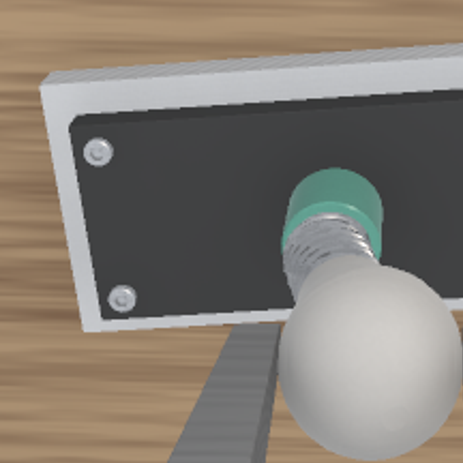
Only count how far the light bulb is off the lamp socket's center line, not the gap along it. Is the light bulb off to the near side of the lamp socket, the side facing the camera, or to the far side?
near
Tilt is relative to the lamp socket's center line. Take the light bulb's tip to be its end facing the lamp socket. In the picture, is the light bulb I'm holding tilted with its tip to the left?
Yes
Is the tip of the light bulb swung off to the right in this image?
No.
